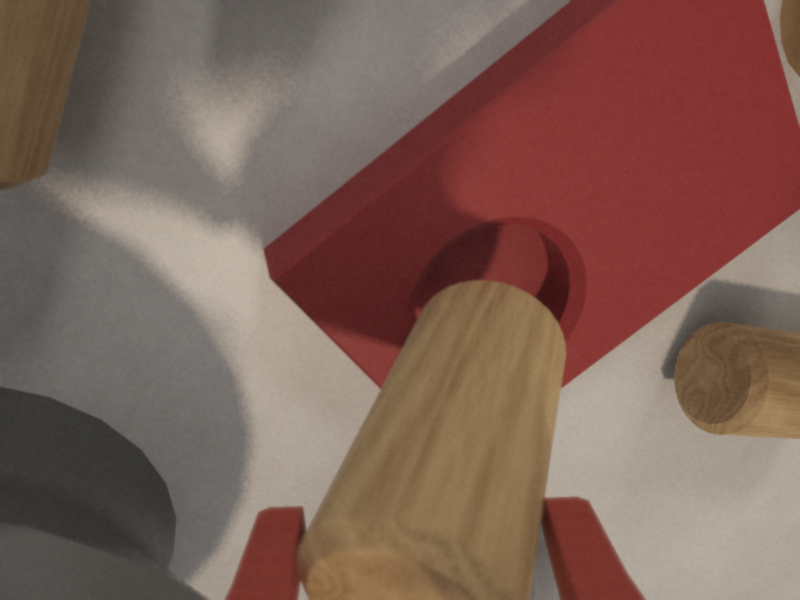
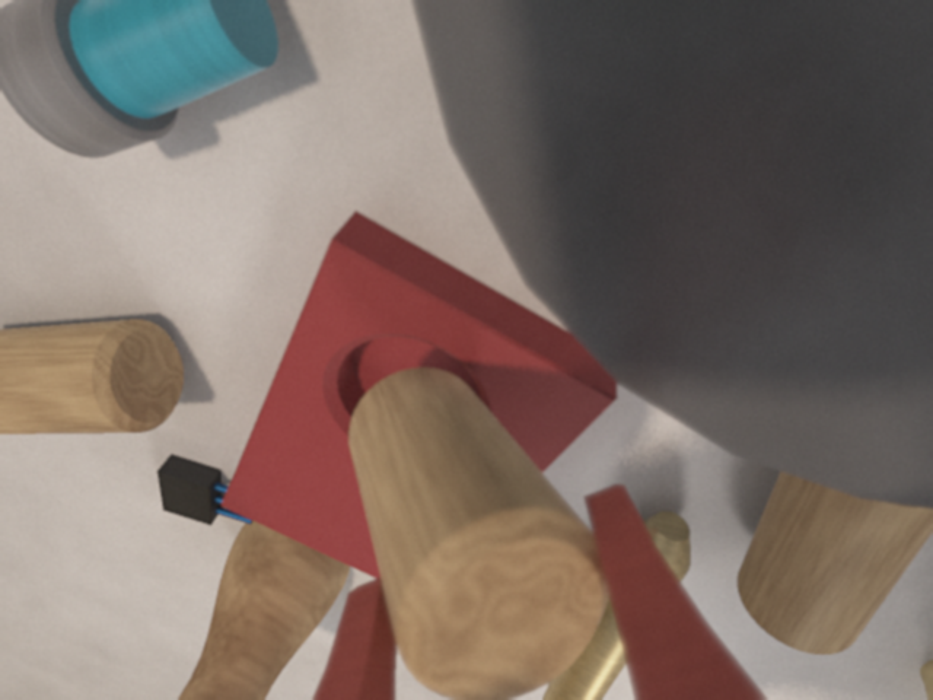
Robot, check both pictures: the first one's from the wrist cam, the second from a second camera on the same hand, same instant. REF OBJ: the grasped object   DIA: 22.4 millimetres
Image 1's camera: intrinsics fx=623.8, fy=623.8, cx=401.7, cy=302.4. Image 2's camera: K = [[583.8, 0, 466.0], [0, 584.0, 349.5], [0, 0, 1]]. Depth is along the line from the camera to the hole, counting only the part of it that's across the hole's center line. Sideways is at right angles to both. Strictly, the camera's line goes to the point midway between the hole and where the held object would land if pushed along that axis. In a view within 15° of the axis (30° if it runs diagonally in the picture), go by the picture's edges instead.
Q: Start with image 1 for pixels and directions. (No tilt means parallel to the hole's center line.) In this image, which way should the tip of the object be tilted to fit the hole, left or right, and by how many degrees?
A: Left, 28 degrees
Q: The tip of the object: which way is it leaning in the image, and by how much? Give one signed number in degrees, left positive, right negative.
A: -28°
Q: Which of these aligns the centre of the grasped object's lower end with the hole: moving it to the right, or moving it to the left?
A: right
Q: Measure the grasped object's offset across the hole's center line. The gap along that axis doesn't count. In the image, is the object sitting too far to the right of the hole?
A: No
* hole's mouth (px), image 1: [499, 308]
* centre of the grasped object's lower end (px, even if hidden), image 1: [490, 339]
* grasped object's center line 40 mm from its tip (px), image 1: [417, 562]
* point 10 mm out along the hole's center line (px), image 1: [526, 339]
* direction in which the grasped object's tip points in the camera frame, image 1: [0.30, -0.51, 0.81]
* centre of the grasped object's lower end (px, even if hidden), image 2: [415, 427]
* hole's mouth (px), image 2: [405, 405]
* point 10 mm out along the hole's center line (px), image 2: [389, 444]
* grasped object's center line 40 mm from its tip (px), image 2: [495, 582]
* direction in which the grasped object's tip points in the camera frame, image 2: [-0.29, -0.29, 0.91]
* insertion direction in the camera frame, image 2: [0.19, -0.58, 0.79]
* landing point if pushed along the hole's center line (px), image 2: [426, 397]
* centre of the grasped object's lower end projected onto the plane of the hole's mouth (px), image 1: [471, 315]
